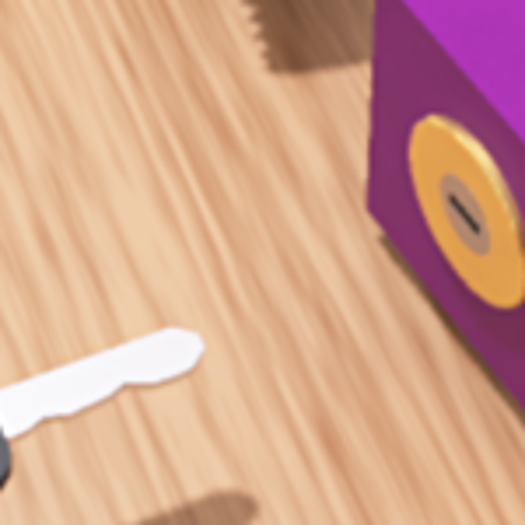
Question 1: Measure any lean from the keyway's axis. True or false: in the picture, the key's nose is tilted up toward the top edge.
False

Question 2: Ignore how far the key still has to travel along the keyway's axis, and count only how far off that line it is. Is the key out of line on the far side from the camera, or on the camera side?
On the far side from the camera, 7 mm.

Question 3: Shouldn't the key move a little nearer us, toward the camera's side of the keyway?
Yes

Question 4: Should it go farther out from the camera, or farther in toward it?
Farther in toward the camera, 7 mm.

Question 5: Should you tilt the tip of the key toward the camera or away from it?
away

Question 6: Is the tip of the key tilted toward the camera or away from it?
toward
